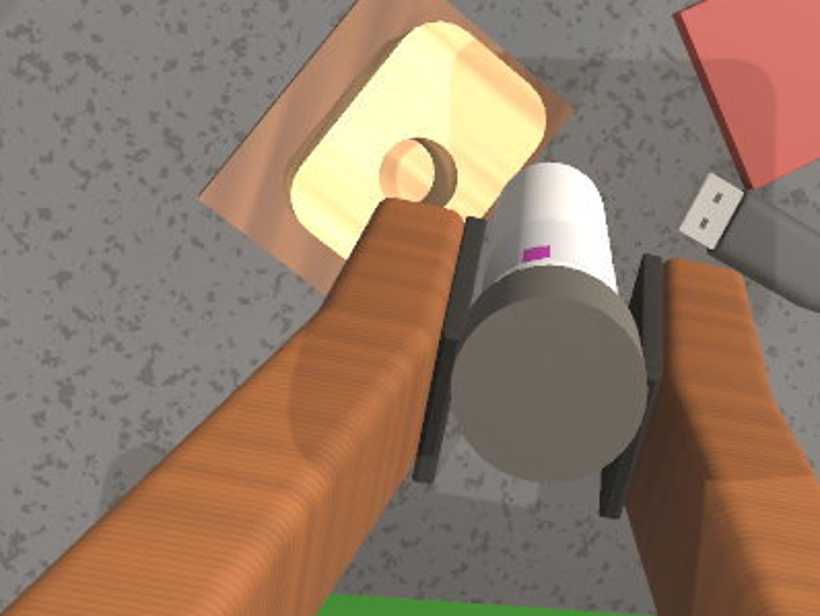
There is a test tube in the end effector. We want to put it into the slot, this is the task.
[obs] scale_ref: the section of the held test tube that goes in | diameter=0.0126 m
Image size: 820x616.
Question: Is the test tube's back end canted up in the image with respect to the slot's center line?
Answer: no

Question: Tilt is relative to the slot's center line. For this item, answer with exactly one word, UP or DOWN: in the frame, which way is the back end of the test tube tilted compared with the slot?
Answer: DOWN

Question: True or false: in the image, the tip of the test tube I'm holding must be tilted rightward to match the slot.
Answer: False

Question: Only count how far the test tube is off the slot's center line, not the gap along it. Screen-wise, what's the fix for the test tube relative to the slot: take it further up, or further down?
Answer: Take it further up on the screen.

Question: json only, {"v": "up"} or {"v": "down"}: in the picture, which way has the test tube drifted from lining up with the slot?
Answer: {"v": "down"}

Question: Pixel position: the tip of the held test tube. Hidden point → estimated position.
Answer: (549, 214)

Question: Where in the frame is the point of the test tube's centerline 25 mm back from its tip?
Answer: (549, 266)

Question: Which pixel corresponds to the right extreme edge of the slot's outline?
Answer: (457, 176)

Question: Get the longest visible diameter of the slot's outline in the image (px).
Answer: 80

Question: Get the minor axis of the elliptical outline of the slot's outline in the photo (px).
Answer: 78

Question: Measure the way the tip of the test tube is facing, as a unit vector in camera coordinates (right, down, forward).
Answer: [-0.07, -0.29, 0.96]

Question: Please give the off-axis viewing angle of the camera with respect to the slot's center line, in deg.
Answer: 7

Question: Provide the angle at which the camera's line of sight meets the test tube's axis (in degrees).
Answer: 12

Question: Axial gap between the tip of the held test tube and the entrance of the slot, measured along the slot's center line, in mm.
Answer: Can't tell exactly from nearly end-on: roughly 63 to 90 mm. A look from the side would settle it.

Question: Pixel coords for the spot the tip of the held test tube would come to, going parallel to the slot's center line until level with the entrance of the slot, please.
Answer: (447, 188)
